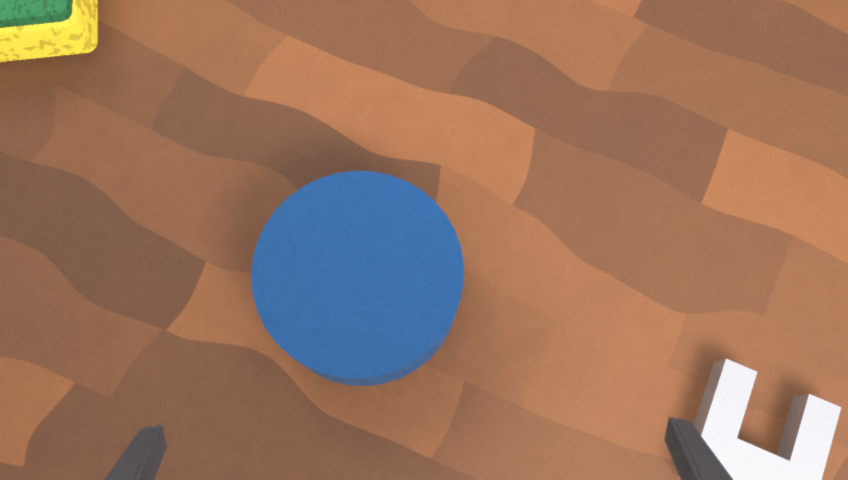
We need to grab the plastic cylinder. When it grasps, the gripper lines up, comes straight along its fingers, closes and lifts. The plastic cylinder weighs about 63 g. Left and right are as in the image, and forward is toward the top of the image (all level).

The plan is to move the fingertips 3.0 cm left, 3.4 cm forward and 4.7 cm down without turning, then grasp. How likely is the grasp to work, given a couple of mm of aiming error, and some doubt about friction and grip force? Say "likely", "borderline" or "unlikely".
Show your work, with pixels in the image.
Open fingertips: (126, 315) and (497, 310)
Their height above the table: 1.4 cm
Way in: clear.
The fingers overlap it by 2.1 cm from their tips.
Width at the pads: 5.4 cm
Once gripped, the pads press on it about 20° from head-on.
Weight: about 63 g
Center of mass: (361, 280)
The pads can hold that.
Answer: likely

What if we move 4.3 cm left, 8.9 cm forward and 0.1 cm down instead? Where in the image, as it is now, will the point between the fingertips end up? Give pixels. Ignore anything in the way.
(243, 59)

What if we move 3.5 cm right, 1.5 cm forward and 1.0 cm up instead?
(587, 357)

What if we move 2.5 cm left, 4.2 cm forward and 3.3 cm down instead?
(326, 273)

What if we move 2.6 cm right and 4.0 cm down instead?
(513, 435)

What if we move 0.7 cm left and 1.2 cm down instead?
(388, 432)

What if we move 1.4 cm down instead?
(416, 433)
